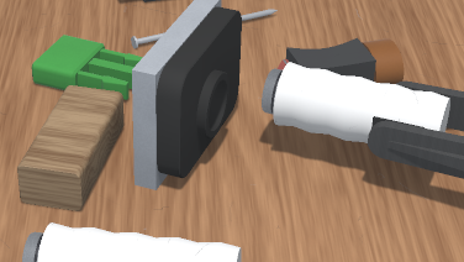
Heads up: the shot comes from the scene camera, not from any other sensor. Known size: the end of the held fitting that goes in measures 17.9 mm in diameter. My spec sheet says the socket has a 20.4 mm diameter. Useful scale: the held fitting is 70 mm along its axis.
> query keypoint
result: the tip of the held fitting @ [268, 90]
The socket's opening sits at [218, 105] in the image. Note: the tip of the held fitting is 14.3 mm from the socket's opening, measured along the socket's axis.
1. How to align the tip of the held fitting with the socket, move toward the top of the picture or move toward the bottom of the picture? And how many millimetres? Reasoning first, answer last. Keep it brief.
Leading end at [268, 90], socket at [218, 105]
Gap along the axis ≈ 14.3 mm
Pushed straight in, it lands at [234, 82]
Its miss has a component of 25.7 px toward the top of the picture
Scale that way ≈ 2.55 px/mm
Offset = 25.7 / 2.55 = 10.1 mm
So: down, 10.1 mm

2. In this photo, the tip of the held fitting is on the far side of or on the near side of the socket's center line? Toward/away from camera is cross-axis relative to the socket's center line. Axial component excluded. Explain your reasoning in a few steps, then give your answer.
Leading end at [268, 90], socket at [218, 105]
Gap along the axis ≈ 14.3 mm
Pushed straight in, it lands at [234, 82]
Its miss has a component of 11.4 px to the far side
Scale that way ≈ 0.72 px/mm
Offset = 11.4 / 0.72 = 15.8 mm
So: far side

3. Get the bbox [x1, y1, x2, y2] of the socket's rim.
[208, 79, 227, 131]

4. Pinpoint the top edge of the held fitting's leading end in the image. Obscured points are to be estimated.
[273, 69]

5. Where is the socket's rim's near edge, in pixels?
[210, 104]

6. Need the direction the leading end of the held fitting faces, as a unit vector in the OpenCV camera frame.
[-0.93, -0.23, 0.27]

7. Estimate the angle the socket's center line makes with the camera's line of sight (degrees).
73 degrees

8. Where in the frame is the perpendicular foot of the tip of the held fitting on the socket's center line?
[252, 113]
